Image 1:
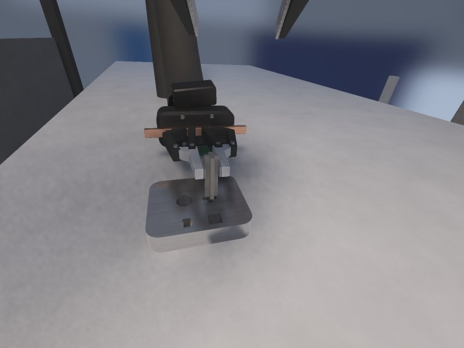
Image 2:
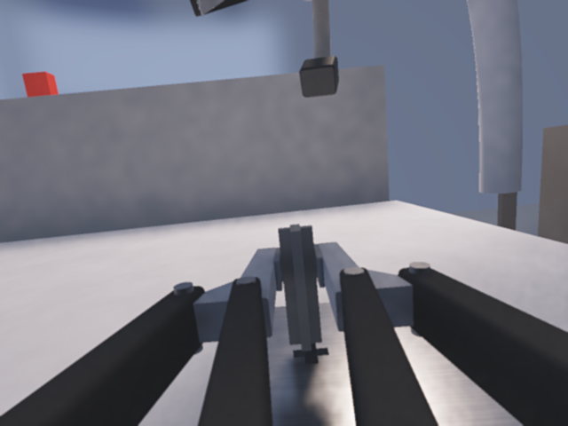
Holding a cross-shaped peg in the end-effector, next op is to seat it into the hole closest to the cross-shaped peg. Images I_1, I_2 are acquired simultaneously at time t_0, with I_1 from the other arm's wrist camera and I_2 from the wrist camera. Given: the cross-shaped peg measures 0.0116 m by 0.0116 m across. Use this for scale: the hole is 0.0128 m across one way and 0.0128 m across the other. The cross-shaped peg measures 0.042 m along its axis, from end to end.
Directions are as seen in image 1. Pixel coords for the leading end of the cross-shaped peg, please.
(211, 195)

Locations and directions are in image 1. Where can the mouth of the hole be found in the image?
(209, 198)

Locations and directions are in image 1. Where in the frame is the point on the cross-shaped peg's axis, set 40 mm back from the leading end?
(211, 157)

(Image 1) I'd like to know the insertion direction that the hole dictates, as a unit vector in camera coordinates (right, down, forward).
[-0.06, 0.84, 0.54]

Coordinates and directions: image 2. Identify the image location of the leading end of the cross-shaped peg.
(305, 341)

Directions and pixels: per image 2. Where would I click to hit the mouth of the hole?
(310, 352)

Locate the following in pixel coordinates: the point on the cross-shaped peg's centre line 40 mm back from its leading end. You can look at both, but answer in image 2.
(295, 233)

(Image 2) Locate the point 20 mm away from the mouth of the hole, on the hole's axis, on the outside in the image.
(306, 300)

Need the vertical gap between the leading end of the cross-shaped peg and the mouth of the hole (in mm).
4 mm

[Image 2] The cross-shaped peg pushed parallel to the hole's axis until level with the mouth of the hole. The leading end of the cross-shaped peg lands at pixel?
(306, 351)

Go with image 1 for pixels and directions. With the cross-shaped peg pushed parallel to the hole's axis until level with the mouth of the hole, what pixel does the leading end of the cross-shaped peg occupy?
(211, 198)

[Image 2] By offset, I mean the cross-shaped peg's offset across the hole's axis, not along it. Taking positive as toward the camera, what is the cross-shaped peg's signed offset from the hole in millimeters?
-1 mm

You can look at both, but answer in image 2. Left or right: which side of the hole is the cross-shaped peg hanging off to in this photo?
left

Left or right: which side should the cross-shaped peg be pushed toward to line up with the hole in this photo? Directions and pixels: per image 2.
right
